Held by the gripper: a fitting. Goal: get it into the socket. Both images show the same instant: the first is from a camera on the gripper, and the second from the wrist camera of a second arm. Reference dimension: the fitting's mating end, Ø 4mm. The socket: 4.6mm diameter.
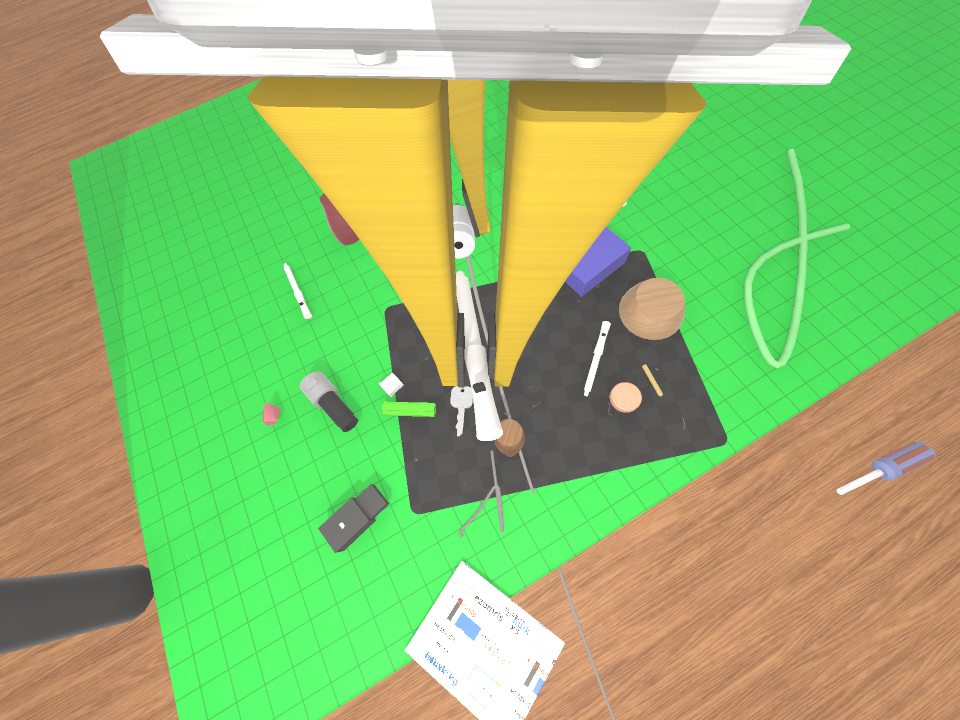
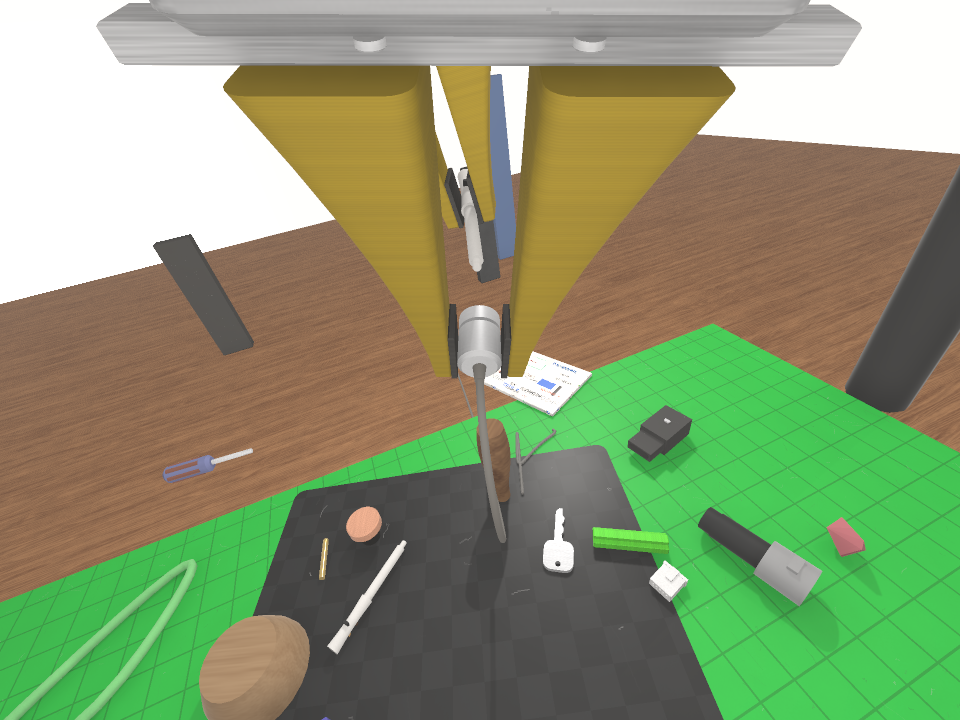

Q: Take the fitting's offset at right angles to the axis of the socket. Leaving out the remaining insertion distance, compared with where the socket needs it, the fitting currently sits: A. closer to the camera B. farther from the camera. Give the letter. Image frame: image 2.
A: A
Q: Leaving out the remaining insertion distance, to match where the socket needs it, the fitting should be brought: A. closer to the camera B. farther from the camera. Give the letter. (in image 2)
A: B
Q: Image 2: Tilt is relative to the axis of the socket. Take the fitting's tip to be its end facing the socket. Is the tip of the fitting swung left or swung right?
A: It's swung right.
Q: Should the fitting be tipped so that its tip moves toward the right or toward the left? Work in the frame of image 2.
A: Its tip should move toward the left.
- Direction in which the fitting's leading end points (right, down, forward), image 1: [-0.15, -0.78, 0.61]
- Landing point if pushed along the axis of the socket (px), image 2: (476, 311)
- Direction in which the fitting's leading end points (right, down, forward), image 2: [0.09, 0.78, -0.62]
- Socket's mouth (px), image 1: (458, 245)
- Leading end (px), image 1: (459, 273)
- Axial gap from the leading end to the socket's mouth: 27 mm
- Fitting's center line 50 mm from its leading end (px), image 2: (469, 206)
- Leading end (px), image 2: (477, 268)
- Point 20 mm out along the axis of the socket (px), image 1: (460, 271)
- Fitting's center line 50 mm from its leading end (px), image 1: (476, 359)
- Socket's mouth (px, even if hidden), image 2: (479, 320)
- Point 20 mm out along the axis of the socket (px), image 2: (479, 286)
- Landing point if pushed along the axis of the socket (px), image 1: (457, 237)
